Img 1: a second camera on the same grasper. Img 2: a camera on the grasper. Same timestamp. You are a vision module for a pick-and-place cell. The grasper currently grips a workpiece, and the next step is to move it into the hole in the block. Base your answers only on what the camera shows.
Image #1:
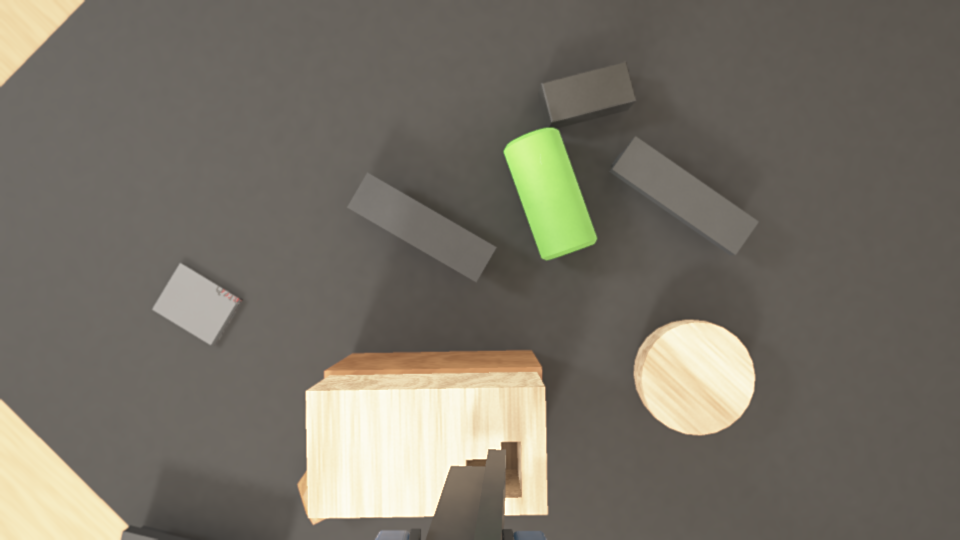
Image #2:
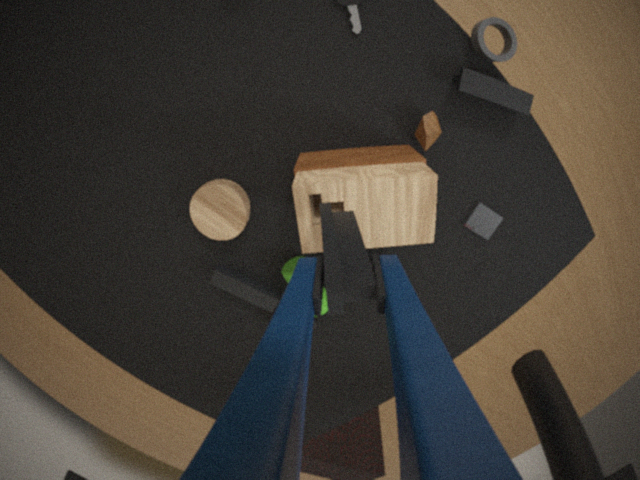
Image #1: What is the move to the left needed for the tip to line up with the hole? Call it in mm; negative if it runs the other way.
-4.9

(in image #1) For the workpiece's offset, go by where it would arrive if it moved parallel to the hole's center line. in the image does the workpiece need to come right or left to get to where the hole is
right

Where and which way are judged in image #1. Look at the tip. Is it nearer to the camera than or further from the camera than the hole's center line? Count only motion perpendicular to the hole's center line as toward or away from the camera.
Nearer

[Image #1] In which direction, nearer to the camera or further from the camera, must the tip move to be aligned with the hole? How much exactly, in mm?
Further, 1.2 mm

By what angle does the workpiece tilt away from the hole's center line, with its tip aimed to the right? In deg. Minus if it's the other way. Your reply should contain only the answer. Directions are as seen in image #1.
+3

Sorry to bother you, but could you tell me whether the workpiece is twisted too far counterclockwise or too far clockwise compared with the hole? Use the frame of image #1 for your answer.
Clockwise
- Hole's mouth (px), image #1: [493, 470]
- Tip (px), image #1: [477, 476]
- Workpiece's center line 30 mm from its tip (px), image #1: [469, 520]
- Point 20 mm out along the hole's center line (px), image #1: [494, 495]
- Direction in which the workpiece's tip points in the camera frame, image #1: [0.06, 0.00, 1.00]
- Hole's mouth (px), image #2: [327, 208]
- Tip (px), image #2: [337, 217]
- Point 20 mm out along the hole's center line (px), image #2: [327, 225]
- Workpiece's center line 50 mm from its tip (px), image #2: [348, 273]
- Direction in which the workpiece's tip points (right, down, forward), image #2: [-0.03, -0.48, 0.88]
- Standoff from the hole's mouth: 8.7 mm
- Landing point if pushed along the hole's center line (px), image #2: [336, 210]
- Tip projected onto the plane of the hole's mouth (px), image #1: [478, 466]

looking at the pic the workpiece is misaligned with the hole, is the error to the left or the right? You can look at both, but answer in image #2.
to the right
